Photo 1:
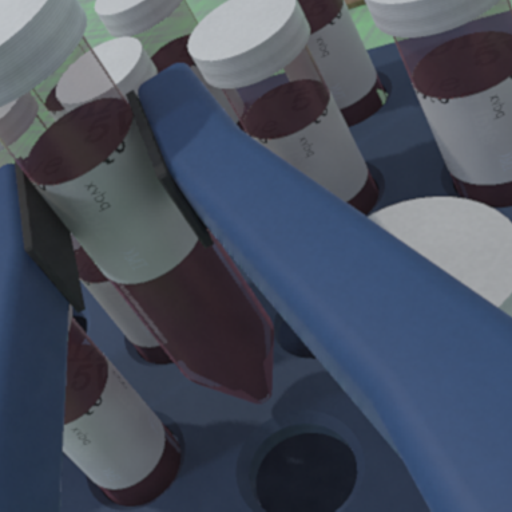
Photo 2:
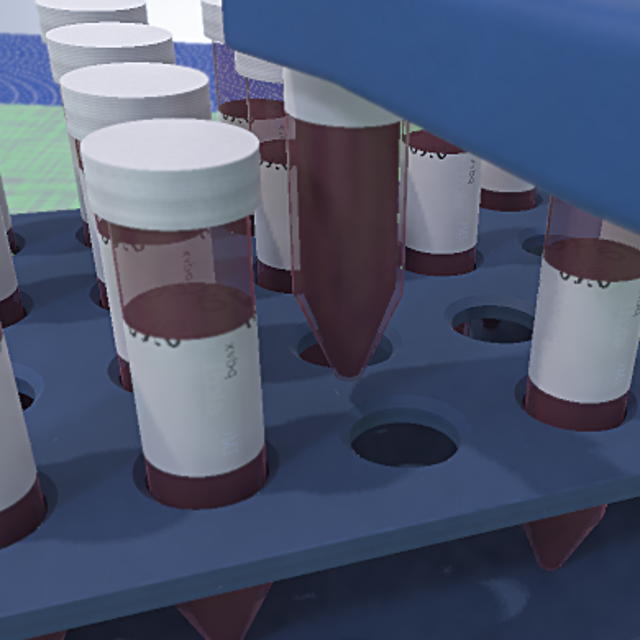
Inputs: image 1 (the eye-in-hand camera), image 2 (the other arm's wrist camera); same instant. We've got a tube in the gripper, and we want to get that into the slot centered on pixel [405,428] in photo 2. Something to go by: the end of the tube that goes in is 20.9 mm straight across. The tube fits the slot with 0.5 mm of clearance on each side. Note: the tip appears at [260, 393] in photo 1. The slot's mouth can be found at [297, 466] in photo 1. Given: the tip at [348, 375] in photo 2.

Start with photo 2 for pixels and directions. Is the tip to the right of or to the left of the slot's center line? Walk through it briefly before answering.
Tip at [348, 375], slot at [405, 428]
Gap along the axis ≈ 6.0 mm
Pushed straight in, it lands at [348, 400]
Its miss has a component of 56.8 px to the left
Scale that way ≈ 5.03 px/mm
Offset = 56.8 / 5.03 = 11.3 mm
So: Left

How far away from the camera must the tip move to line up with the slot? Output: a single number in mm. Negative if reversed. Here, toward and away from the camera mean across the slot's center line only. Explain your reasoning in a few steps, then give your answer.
Photo 2: tip at [348, 375], slot at [405, 428]
Photo 1: tip at [260, 393], slot at [297, 466]
Let g be the gap along the axis, d the offset away from photo 2's camera, and s the offset to the right in photo 2
s ≈ -11.3 mm
In photo 2 it looks 10.3 mm out along the axis: 0.83 g + 0.55 d + 0.02 s = 10.3
In photo 1 it looks 2.8 mm across the axis (right is positive): 0.86 d + 0.51 s = 2.8
Solving: g = 6.1 mm, d = 10.0 mm
So: -10.0

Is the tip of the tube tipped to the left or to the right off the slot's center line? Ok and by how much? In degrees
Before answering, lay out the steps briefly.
Tip at [348, 375]
50 mm back along its center line: [347, 119]
If it were straight, that would be at [347, 119]
The difference has a component of 0.3 px to the right
At about 5.94 px/mm, that's 0.3 / 5.94 = 0.1 mm
Its rear end leans asin(0.1 / 50) = 0° that way
So: 0 degrees
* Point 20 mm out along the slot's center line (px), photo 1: [257, 412]
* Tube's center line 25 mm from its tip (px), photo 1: [210, 324]
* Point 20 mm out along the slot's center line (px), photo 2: [408, 337]
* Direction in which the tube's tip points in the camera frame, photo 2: [-0.06, 0.82, 0.56]
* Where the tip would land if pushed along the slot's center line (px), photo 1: [271, 409]
